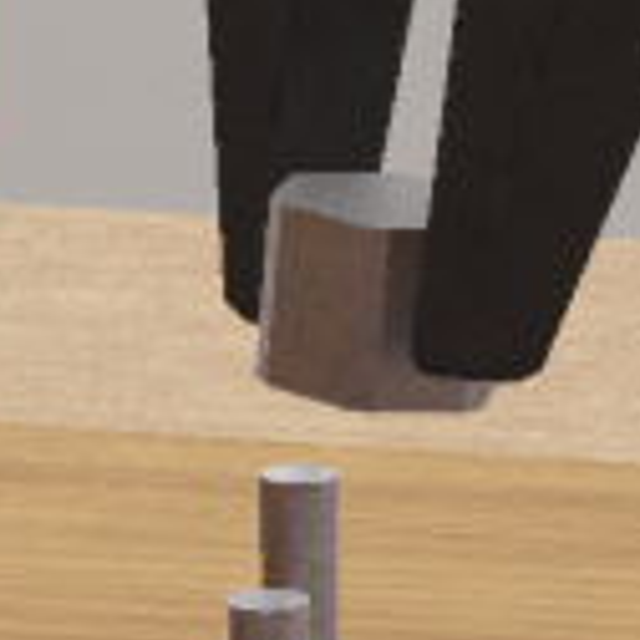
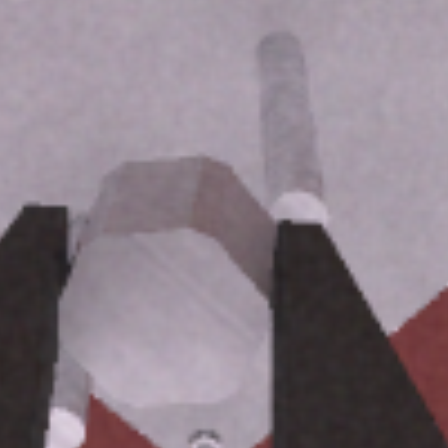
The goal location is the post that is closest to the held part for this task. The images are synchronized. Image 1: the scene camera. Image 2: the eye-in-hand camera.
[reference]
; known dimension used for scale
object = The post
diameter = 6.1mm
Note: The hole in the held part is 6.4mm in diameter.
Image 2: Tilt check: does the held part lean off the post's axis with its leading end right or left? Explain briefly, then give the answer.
Leading end at (178, 240)
10 mm back along its center line: (166, 296)
If it were straight, that would be at (175, 292)
The difference has a component of 9.6 px left
At about 11.43 px/mm, that's 9.6 / 11.43 = 0.8 mm
Its tail end leans asin(0.8 / 10) = 5° that way, so its leading end points right
Final answer: Right
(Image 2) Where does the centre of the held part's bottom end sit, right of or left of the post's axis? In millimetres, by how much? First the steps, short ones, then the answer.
Leading end at (178, 240), post at (297, 218)
Gap along the axis ≈ 9.6 mm
Pushed straight on, it lands at (181, 197)
Its miss has a component of 116.3 px left
Scale that way ≈ 10.06 px/mm
Offset = 116.3 / 10.06 = 11.6 mm
Final answer: 11.6 mm left
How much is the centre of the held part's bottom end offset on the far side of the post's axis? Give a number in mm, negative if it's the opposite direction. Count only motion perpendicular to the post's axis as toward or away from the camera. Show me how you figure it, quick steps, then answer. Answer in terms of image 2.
Image 2: leading end at (178, 240), post at (297, 218)
Image 1: leading end at (378, 382), post at (299, 473)
Let g be the gap along the axis, d the offset away from image 2's camera, and s the offset to the right in image 2
s ≈ -11.6 mm
In image 2 it looks 0.8 mm out along the axis: 0.44 g + 0.9 d + 0.08 s = 0.8
In image 1 it looks 6.8 mm out along the axis: 0.97 g + 0.17 d + 0.18 s = 6.8
Solving: g = 9.7 mm, d = -2.8 mm
Final answer: -2.8
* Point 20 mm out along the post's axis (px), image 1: (299, 219)
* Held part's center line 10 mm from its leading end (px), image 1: (390, 253)
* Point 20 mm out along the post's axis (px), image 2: (308, 318)
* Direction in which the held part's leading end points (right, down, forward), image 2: [0.08, -0.53, 0.84]
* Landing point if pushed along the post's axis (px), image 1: (377, 507)
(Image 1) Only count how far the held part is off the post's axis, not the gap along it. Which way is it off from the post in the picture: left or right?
Right
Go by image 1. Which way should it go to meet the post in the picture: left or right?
Left
